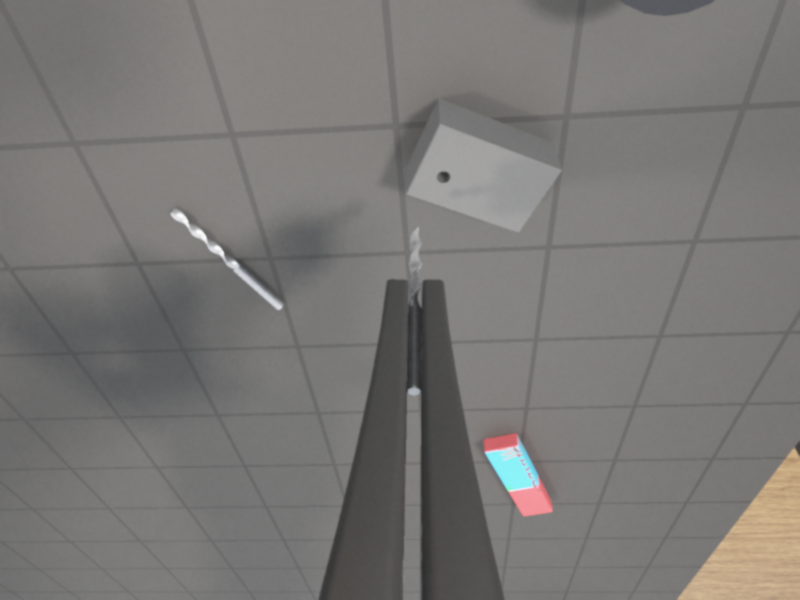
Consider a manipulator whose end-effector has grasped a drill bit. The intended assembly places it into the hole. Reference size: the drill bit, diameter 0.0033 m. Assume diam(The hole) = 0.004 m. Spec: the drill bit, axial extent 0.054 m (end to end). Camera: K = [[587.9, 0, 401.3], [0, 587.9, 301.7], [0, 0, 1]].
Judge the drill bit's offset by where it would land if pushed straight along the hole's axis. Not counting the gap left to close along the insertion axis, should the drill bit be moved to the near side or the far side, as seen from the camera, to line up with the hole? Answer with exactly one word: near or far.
near
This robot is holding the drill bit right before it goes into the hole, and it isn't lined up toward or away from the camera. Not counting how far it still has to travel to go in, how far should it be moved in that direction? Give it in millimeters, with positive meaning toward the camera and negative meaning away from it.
+7.0 mm
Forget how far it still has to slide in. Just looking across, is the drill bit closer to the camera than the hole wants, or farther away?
farther away
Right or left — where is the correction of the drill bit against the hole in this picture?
Right
